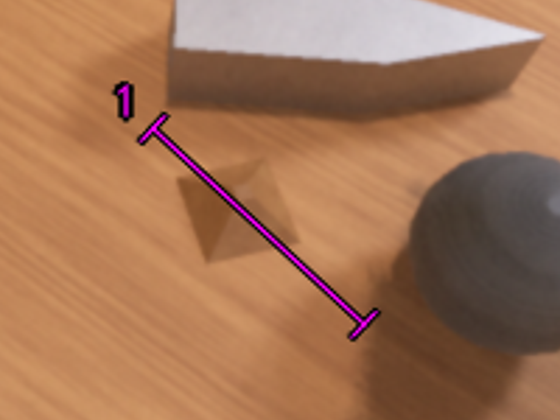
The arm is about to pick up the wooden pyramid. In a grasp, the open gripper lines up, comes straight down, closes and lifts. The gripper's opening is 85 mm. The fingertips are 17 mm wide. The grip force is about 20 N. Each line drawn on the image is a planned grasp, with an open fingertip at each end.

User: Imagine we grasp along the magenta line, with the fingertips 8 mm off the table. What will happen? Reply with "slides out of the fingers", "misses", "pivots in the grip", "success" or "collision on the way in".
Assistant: slides out of the fingers
